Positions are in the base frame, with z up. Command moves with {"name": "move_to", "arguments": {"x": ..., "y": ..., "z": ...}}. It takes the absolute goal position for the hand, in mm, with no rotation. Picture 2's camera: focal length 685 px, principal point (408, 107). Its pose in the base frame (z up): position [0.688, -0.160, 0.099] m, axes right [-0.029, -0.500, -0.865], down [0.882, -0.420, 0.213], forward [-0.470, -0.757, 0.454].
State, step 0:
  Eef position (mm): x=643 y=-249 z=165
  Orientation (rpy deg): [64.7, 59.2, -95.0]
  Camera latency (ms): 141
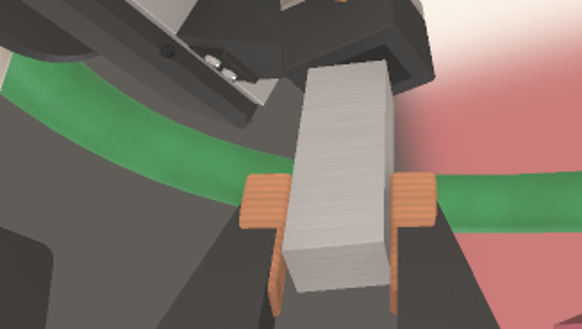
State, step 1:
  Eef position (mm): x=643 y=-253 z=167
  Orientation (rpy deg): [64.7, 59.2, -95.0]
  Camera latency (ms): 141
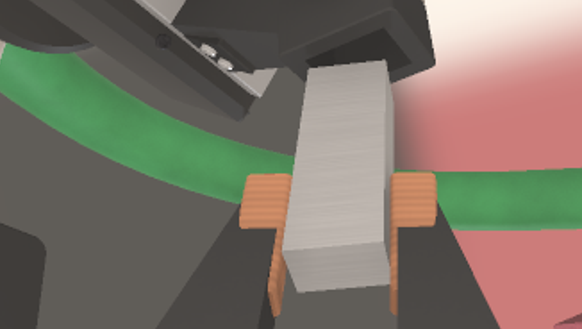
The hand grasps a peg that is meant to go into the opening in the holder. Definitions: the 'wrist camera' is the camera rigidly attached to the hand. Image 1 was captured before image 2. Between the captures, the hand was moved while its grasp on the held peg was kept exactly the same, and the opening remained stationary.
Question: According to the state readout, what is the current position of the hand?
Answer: x=643 y=-253 z=167
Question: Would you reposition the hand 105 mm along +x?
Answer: {"name": "move_to", "arguments": {"x": 748, "y": -253, "z": 167}}
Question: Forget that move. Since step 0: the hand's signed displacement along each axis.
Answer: x=0 y=-4 z=2
